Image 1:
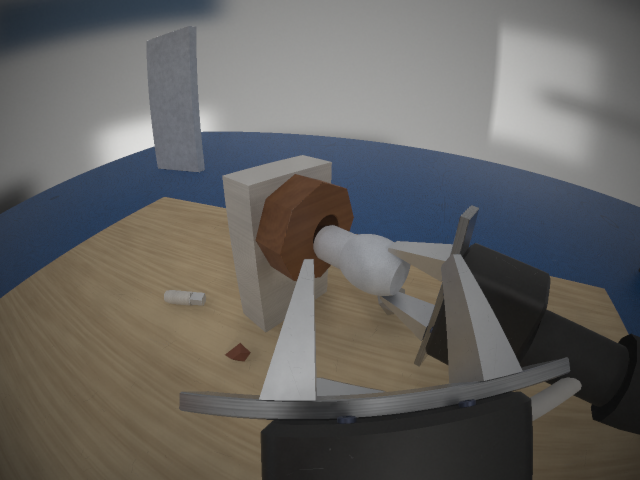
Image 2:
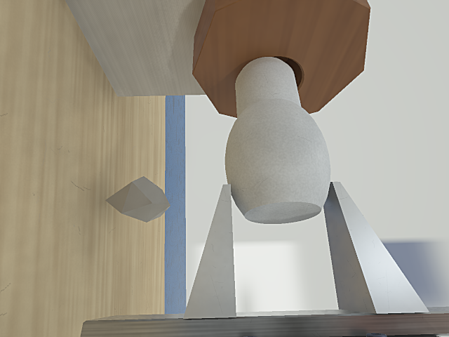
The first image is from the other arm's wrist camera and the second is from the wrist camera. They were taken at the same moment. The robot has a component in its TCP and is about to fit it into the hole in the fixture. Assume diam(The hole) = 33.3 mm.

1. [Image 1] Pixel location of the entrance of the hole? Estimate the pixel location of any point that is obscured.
(327, 233)
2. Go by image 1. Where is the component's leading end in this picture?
(324, 240)
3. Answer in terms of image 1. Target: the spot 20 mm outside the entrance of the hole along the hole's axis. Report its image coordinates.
(345, 241)
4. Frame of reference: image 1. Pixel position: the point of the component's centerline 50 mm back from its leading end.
(372, 263)
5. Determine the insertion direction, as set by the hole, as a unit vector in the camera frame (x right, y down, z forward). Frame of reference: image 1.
[-0.73, -0.35, 0.58]
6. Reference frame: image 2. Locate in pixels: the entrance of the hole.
(271, 83)
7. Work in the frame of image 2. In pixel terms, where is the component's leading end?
(263, 78)
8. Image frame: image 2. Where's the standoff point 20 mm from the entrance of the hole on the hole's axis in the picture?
(275, 111)
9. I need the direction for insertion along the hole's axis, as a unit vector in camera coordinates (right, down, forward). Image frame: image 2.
[-0.02, -0.89, 0.46]
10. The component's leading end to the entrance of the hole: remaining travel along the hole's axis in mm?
0.7 mm
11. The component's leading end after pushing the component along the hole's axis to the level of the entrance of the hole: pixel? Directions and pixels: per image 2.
(263, 77)
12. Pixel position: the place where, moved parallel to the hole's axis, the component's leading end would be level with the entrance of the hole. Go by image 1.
(323, 240)
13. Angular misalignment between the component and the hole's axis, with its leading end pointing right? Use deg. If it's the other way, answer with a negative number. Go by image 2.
0.0
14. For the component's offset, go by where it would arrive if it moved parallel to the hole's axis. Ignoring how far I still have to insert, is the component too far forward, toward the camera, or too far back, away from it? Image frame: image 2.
It's too far forward.
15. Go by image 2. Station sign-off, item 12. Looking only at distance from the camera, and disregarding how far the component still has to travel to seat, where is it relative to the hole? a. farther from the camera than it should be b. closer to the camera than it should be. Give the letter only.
b
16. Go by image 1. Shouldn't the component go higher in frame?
Yes
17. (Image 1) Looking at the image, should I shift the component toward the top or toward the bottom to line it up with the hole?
Shift it toward the top of the image.
